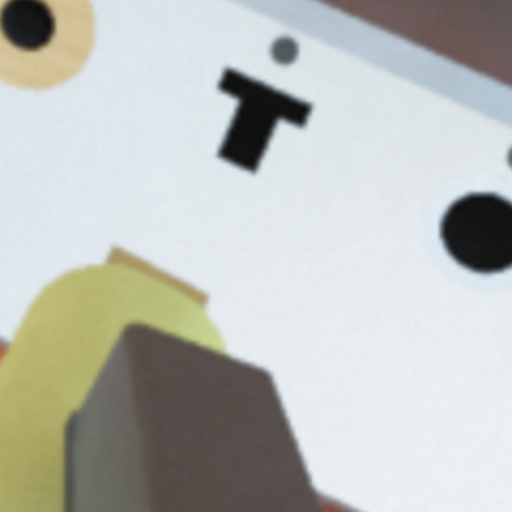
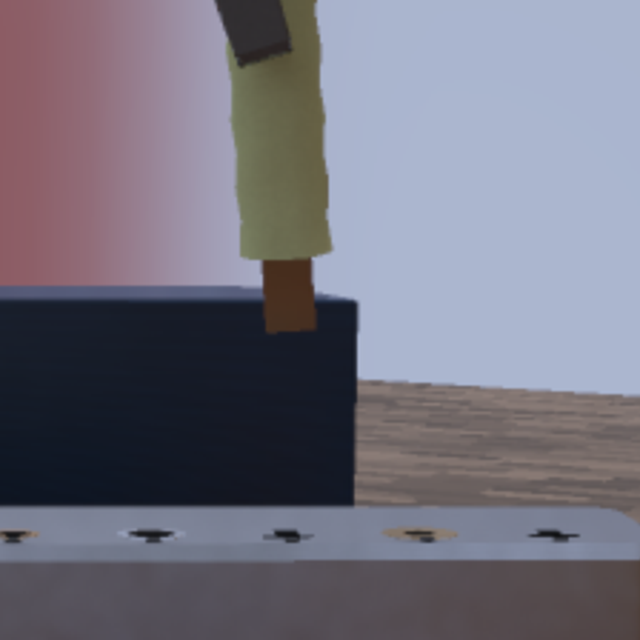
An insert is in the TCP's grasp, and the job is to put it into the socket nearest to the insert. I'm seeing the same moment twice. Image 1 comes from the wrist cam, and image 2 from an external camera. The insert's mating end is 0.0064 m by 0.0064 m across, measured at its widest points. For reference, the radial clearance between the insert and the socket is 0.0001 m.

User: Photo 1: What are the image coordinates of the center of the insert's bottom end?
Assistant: [138, 311]
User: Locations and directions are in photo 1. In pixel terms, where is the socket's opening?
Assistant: [252, 126]
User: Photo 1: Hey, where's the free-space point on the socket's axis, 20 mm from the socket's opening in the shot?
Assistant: [181, 239]
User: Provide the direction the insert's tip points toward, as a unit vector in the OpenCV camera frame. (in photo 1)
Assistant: [0.16, -0.24, 0.96]
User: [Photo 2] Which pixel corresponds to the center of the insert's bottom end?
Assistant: [290, 325]
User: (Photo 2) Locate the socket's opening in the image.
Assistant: [287, 533]
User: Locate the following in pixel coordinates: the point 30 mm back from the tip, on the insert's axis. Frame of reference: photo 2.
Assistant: [276, 94]
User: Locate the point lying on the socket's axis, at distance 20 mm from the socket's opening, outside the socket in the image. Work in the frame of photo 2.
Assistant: [289, 379]
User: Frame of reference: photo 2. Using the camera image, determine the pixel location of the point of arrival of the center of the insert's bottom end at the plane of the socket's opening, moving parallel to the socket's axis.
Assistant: [287, 531]
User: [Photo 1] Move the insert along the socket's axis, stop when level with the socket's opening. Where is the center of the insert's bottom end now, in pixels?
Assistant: [239, 149]
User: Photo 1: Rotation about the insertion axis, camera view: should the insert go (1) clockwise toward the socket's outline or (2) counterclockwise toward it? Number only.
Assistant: 2
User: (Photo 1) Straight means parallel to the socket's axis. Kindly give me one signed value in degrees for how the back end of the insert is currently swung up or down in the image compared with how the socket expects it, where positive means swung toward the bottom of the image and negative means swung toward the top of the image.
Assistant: -6°
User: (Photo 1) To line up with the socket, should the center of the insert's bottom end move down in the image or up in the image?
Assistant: Up
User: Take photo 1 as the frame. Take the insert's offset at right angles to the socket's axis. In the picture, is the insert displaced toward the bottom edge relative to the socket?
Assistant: Yes
